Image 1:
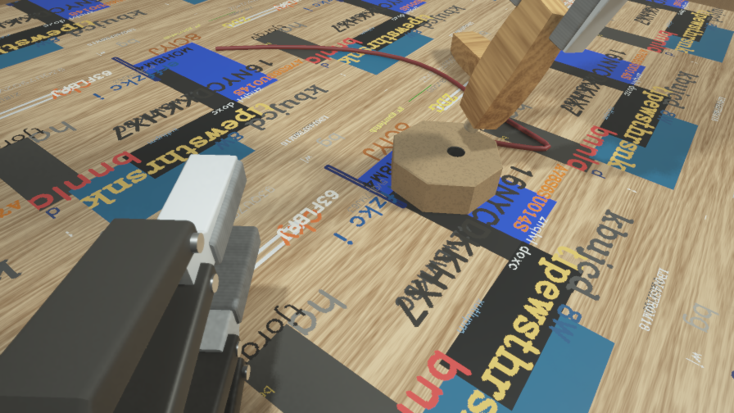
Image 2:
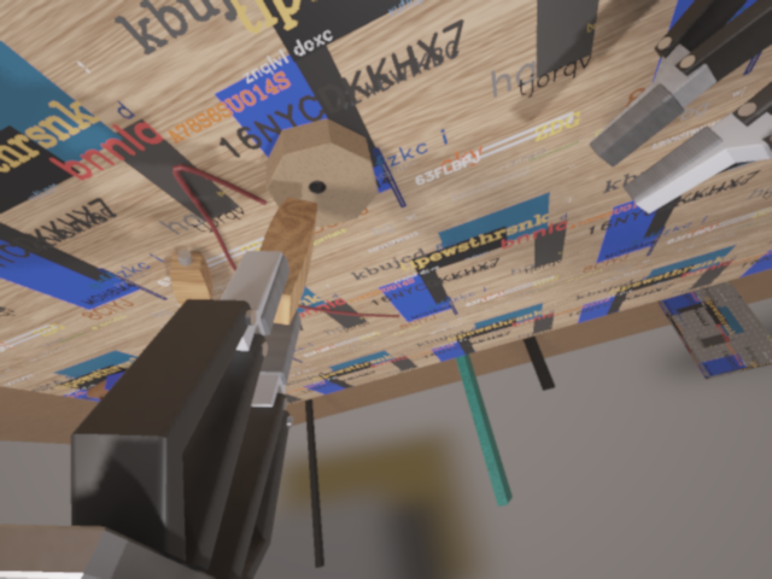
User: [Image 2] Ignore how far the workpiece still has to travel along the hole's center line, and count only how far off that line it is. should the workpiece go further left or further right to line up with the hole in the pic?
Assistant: further right

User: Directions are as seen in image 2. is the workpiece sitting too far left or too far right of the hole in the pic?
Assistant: too far left

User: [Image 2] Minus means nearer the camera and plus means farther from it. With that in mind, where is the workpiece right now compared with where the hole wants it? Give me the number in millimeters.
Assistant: +1.7 mm

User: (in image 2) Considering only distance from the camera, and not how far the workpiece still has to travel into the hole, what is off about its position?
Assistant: It is too far from the camera

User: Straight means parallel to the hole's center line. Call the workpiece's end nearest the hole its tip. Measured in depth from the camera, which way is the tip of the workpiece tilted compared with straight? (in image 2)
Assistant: Away from the camera

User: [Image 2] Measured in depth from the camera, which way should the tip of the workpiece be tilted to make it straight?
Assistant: Toward the camera

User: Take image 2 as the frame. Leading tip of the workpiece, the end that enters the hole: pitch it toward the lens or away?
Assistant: Toward the lens

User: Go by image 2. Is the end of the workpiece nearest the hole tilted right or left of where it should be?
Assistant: right
